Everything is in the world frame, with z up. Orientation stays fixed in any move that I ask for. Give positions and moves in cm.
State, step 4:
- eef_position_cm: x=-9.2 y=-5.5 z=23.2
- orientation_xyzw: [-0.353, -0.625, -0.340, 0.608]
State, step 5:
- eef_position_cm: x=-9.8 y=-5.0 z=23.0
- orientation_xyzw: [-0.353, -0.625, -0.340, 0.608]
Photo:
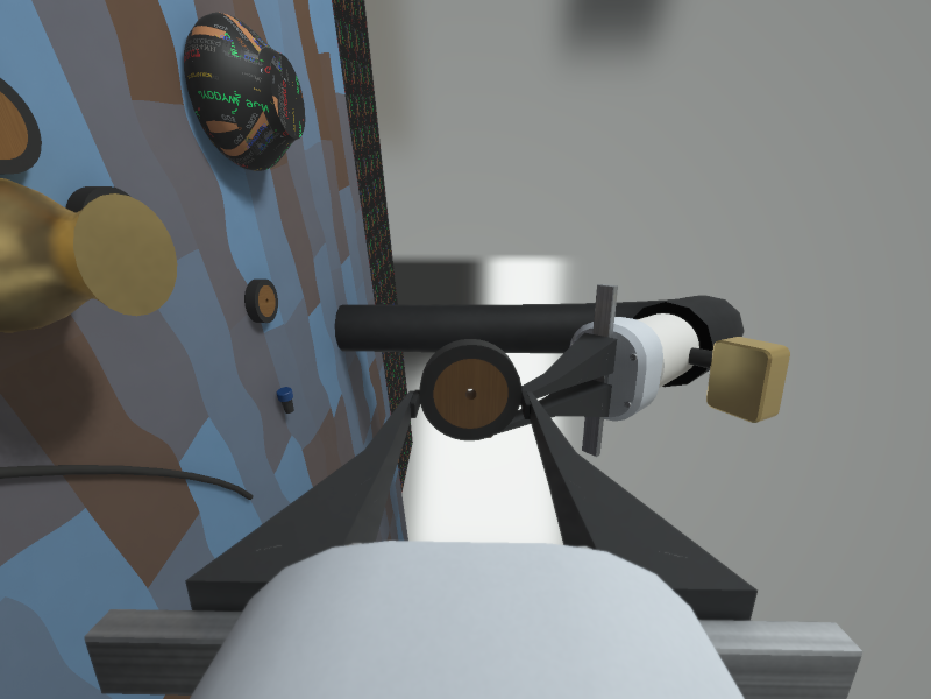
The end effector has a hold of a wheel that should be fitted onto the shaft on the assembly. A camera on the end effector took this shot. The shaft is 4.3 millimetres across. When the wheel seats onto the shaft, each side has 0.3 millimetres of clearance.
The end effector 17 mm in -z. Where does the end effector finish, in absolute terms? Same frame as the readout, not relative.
x=-9.8 y=-5.0 z=21.3
